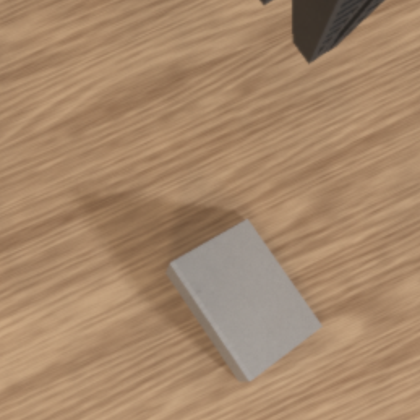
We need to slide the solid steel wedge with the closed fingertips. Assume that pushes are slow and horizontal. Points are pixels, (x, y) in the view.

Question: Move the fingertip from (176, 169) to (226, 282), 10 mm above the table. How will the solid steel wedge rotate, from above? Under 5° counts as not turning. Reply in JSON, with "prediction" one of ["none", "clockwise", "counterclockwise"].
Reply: {"prediction": "none"}
